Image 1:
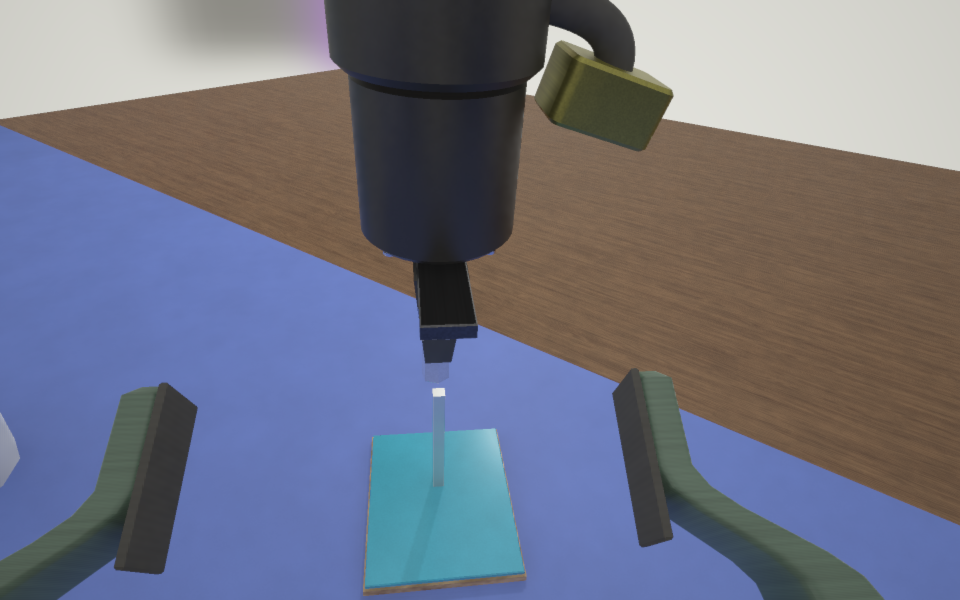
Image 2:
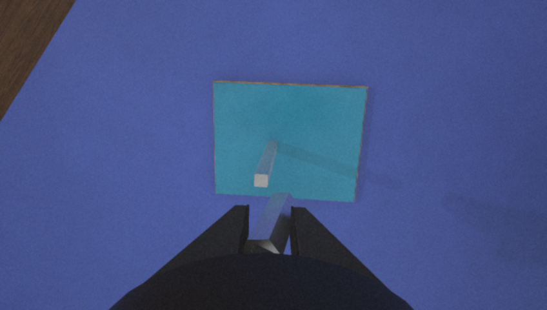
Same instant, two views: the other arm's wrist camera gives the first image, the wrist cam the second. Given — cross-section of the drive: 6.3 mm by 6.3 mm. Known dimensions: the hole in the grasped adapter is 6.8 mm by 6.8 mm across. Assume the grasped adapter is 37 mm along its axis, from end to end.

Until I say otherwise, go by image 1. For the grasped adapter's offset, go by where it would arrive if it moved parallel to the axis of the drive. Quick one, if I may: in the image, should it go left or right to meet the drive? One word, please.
right

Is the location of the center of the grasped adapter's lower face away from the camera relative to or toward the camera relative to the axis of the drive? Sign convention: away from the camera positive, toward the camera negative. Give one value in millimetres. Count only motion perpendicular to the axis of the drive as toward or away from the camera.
-11.6

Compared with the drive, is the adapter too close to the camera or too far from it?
Too close

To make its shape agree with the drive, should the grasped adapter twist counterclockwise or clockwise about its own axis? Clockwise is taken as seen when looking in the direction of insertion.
counterclockwise

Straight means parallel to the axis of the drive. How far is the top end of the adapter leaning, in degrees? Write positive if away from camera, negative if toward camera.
+8°

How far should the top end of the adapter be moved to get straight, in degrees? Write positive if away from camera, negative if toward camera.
-8°
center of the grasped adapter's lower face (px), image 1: [435, 376]
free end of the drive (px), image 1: [438, 392]
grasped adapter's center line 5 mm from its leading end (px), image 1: [435, 367]
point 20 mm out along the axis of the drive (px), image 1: [439, 361]
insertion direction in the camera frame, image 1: [-0.05, 0.85, 0.52]
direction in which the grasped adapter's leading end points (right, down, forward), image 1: [-0.03, 0.91, 0.41]
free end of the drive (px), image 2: [260, 180]
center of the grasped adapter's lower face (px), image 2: [282, 205]
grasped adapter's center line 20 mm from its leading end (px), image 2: [272, 229]
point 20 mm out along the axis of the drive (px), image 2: [255, 197]
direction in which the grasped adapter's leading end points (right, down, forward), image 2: [0.21, -0.27, 0.94]
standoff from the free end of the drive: 20.2 mm
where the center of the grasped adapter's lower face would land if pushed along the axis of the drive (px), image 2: [284, 186]
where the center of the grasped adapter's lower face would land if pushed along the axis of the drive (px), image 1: [435, 407]

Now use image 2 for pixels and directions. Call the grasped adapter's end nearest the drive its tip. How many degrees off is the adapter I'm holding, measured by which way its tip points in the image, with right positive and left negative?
8°
